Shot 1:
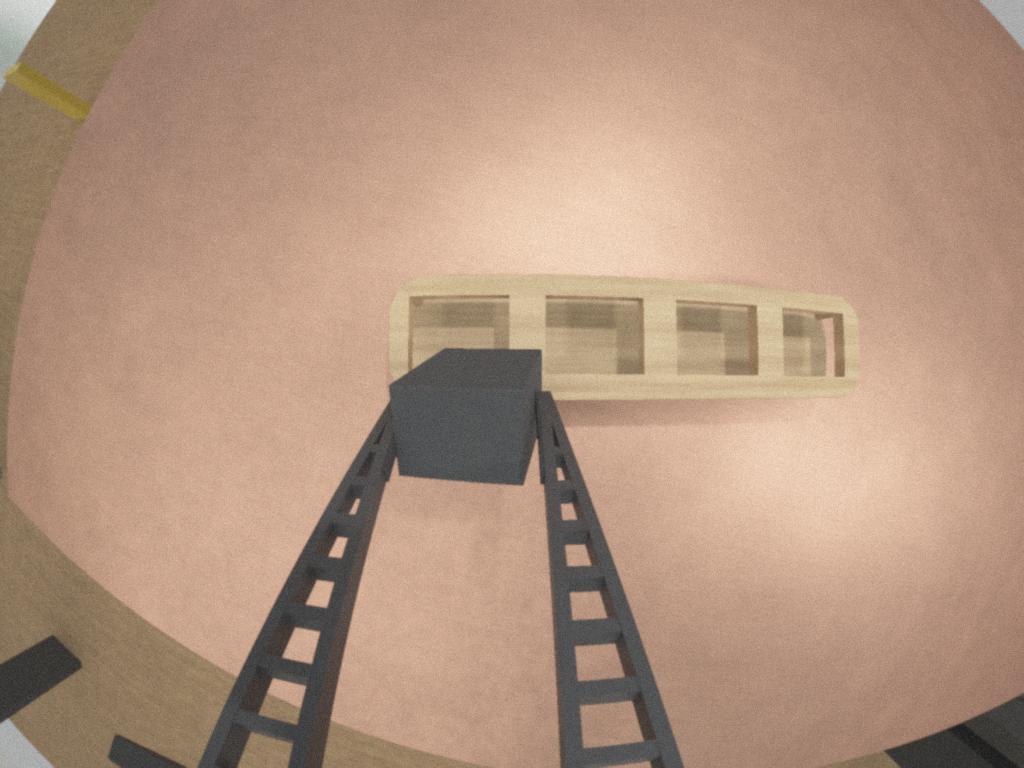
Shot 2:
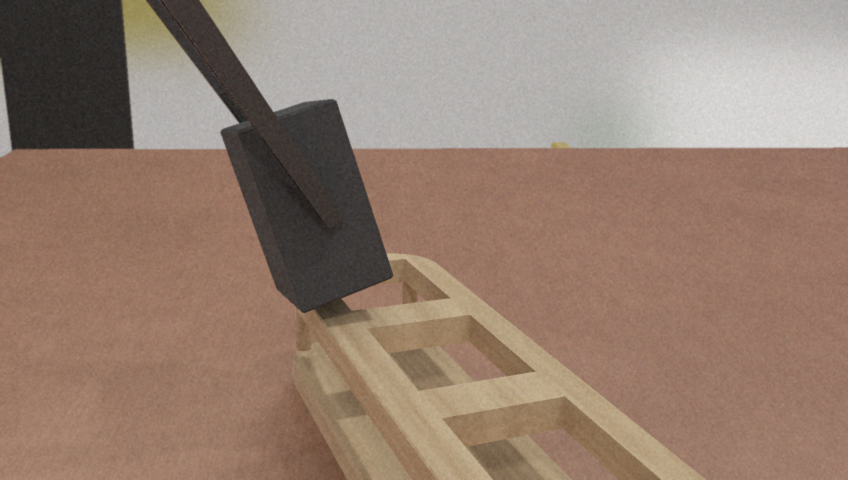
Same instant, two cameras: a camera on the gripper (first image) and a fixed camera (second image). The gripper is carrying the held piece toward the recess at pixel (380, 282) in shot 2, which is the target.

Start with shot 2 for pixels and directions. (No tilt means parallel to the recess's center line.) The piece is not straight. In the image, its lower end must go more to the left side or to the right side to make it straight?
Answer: left
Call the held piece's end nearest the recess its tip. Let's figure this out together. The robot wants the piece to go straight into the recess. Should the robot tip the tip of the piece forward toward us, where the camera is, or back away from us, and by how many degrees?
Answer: Back away from us, 5 degrees.
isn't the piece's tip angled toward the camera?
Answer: yes
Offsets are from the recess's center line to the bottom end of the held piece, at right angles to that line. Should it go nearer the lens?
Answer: No
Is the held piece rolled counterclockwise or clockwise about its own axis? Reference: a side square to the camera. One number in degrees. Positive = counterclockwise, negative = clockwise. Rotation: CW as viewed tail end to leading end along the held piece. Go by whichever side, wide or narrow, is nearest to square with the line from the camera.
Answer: 10
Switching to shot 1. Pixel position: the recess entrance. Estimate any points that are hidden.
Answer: [458, 334]
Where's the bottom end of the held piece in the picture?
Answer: [493, 383]
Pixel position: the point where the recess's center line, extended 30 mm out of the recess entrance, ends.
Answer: [446, 324]
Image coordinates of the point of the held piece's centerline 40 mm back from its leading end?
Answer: [464, 424]
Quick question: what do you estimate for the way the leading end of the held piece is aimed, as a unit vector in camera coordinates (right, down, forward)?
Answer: [0.16, -0.27, 0.95]
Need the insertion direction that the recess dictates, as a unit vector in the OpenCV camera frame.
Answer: [0.00, -0.01, 1.00]
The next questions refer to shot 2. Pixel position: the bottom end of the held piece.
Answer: [332, 285]
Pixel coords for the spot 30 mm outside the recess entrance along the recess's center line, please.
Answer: [380, 185]
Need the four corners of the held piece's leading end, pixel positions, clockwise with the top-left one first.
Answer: [280, 290], [357, 260], [391, 278], [304, 313]
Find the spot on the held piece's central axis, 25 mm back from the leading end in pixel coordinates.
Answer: [303, 200]
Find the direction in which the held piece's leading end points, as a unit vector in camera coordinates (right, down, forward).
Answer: [0.29, 0.93, 0.23]
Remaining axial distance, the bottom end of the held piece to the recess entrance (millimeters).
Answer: 6.1 mm
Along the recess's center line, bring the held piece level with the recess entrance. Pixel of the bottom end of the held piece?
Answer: [333, 305]
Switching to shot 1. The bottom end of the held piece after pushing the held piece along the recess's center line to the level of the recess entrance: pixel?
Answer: [494, 383]
